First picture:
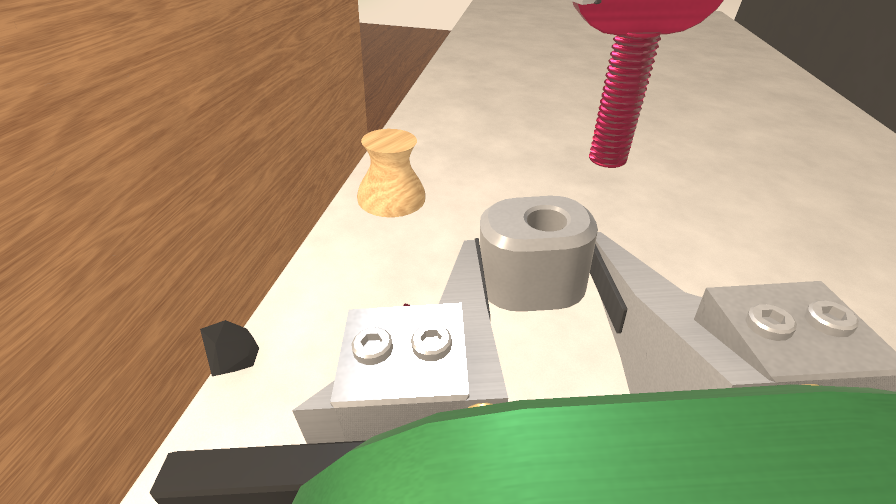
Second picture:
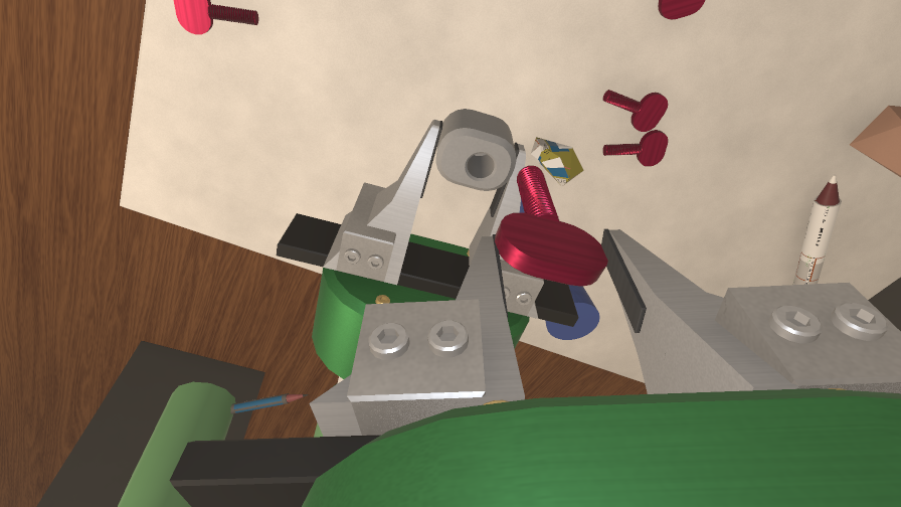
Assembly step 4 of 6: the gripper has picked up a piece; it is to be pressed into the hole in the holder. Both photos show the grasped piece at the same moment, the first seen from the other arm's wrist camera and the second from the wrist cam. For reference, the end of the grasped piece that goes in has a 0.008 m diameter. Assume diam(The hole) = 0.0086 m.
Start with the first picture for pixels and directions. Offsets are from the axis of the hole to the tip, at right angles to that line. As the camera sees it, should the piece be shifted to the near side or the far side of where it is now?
the near side
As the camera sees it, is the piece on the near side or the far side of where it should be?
the far side
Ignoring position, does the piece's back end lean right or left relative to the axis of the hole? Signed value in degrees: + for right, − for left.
3
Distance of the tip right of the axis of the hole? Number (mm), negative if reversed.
11
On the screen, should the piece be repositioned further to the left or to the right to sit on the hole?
It should be repositioned further to the left.
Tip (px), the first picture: (607, 159)
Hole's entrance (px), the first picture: (547, 217)
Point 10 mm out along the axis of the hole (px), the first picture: (551, 176)
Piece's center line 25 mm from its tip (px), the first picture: (638, 31)
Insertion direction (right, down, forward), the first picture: [0.06, 0.78, 0.62]
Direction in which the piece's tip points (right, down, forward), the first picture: [0.01, 0.77, 0.64]
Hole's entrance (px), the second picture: (480, 166)
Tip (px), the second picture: (529, 177)
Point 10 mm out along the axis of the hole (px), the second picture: (481, 181)
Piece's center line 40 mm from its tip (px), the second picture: (555, 264)
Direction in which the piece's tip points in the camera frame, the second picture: [0.01, -0.61, 0.79]
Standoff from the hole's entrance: 10 mm
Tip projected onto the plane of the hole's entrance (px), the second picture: (526, 162)
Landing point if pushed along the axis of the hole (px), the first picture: (599, 199)
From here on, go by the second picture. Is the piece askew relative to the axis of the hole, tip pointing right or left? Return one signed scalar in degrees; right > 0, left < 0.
-1
